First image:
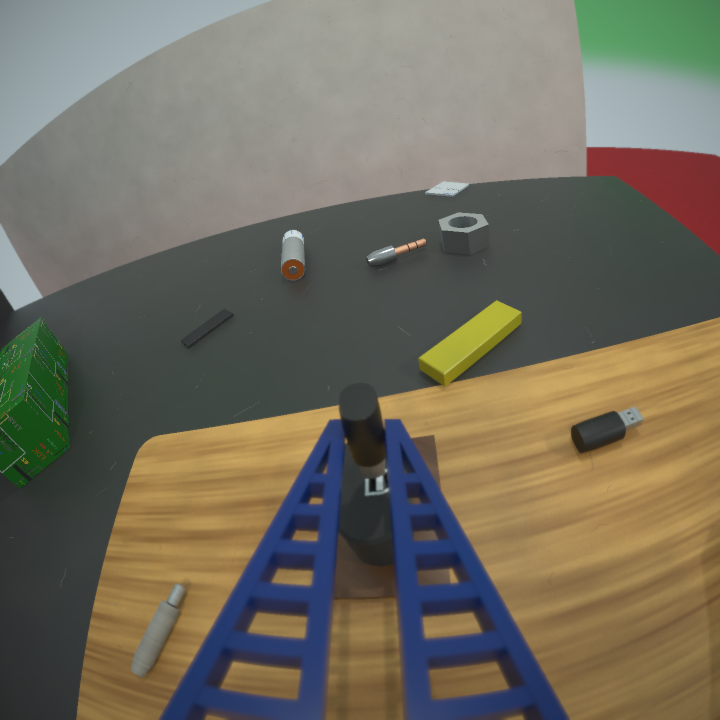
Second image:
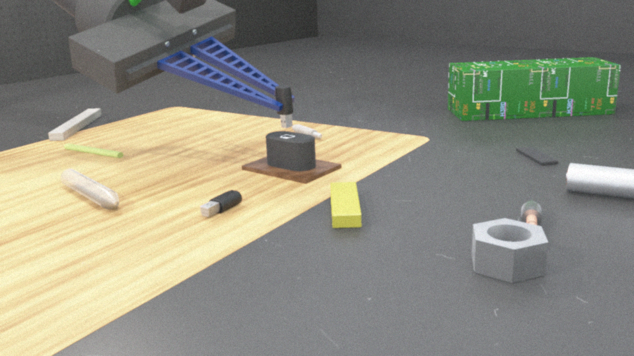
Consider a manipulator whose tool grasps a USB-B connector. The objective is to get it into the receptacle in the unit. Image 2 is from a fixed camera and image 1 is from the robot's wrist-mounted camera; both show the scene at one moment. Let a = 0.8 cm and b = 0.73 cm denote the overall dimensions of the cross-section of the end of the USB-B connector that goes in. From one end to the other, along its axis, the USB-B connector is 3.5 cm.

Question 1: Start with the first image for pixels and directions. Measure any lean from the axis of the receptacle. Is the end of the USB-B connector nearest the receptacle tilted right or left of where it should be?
left
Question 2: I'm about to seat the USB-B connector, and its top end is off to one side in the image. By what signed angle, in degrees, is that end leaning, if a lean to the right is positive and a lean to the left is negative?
4°
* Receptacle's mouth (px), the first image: [379, 481]
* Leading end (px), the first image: [374, 468]
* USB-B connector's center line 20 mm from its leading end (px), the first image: [365, 433]
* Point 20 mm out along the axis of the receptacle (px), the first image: [367, 450]
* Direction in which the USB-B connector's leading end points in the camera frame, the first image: [0.16, 0.74, 0.65]
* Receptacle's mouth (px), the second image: [286, 136]
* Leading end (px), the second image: [286, 126]
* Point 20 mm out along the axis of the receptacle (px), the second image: [285, 113]
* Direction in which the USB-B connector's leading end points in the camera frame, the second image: [0.07, 0.93, 0.36]
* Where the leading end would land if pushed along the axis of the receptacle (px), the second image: [287, 136]
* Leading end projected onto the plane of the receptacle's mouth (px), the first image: [379, 480]
